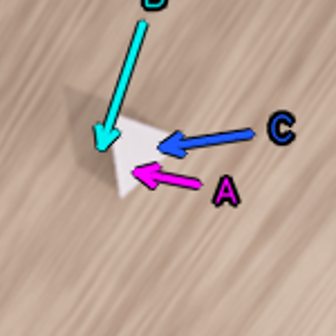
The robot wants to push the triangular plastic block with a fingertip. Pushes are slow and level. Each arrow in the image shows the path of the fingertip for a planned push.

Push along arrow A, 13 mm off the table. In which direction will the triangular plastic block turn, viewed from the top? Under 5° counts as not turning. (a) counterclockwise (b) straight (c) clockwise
c
